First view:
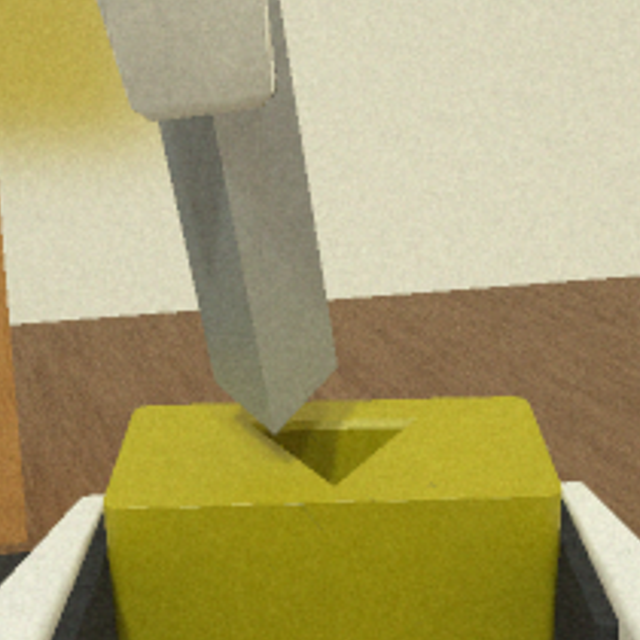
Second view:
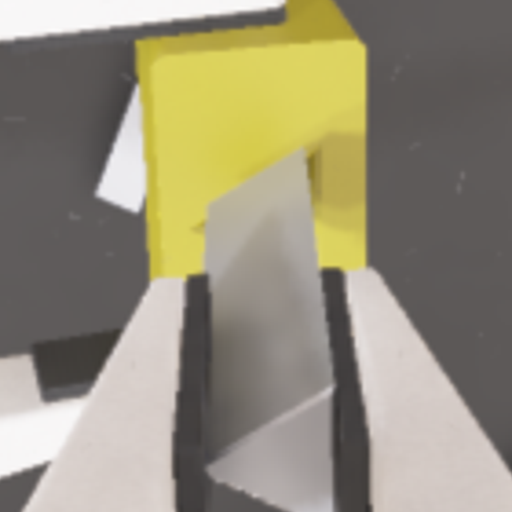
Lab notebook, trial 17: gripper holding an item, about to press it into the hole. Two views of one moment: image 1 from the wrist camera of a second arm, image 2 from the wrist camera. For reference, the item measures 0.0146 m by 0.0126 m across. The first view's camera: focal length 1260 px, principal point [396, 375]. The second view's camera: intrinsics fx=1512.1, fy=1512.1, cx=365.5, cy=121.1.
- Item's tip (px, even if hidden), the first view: [276, 396]
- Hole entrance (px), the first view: [333, 440]
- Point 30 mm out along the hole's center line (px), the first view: [327, 193]
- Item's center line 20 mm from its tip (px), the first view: [246, 240]
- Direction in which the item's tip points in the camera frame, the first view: [0.11, 0.85, 0.52]
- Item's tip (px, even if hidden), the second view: [272, 200]
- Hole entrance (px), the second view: [278, 220]
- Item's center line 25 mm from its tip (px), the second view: [277, 276]
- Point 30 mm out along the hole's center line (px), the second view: [326, 335]
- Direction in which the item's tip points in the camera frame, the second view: [-0.08, -0.29, 0.95]
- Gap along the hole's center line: 0.0066 m
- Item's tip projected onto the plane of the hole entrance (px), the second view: [263, 178]
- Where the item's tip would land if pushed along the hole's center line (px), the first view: [278, 448]
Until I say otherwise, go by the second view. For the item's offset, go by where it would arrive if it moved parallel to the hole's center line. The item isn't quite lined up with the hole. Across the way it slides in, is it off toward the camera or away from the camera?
toward
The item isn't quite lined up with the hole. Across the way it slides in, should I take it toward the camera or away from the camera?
away
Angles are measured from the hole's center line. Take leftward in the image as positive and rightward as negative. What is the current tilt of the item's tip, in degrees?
-7°
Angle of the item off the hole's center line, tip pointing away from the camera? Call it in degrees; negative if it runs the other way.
9
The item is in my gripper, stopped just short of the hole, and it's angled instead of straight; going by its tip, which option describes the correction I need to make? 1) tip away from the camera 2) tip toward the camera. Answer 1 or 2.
2
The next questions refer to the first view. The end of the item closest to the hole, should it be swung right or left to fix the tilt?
It should be swung left.
